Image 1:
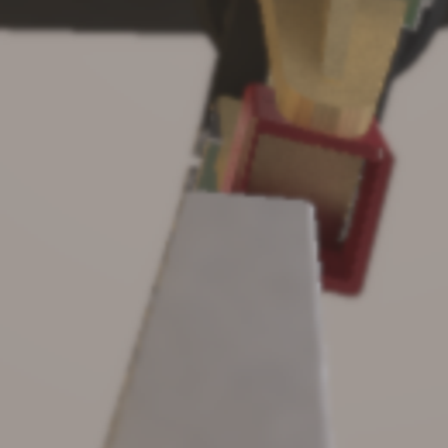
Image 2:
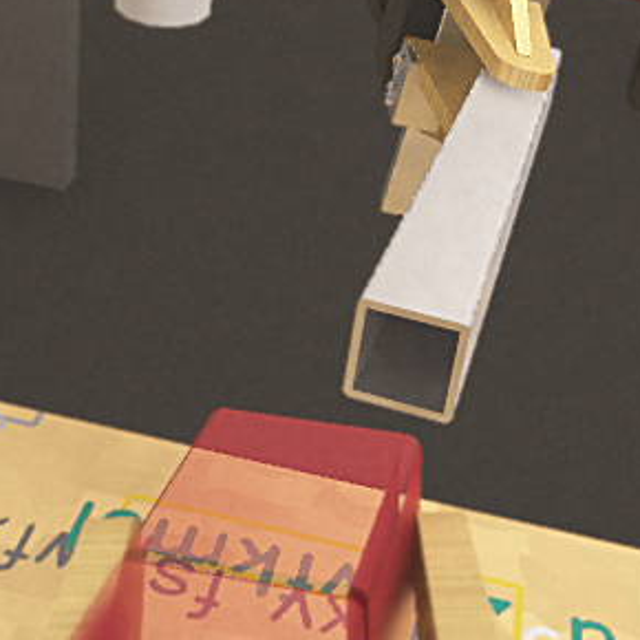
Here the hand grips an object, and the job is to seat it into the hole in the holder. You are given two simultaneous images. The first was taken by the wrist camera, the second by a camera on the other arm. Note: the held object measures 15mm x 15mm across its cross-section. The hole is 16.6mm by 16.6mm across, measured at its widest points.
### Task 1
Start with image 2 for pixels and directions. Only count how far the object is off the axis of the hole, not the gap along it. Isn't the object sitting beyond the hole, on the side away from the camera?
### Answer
Yes

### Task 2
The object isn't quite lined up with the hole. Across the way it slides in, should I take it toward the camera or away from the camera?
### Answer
toward

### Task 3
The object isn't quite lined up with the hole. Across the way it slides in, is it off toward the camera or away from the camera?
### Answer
away
